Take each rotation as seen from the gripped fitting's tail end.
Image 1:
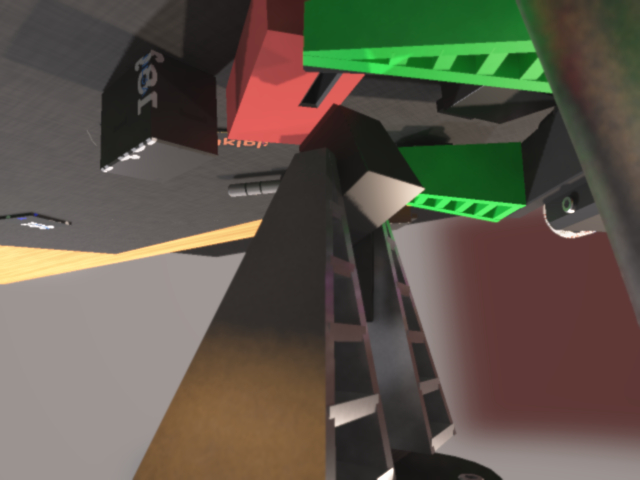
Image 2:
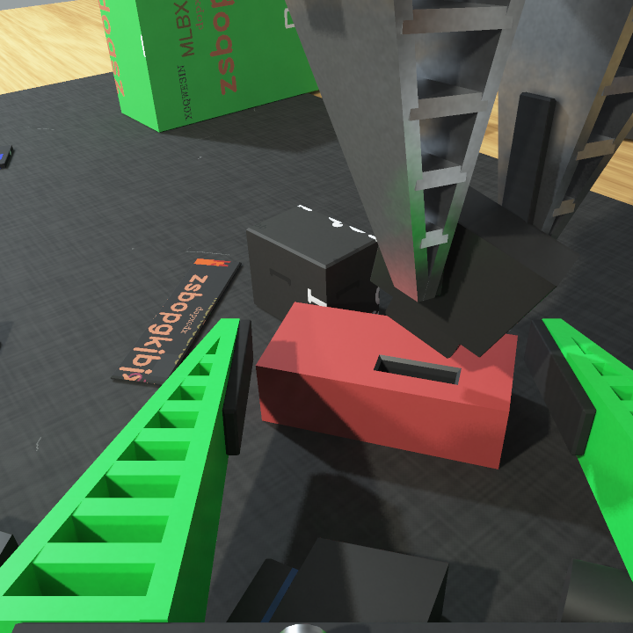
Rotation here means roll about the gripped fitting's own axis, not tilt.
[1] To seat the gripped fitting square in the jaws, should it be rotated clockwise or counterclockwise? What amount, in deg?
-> clockwise, 25°
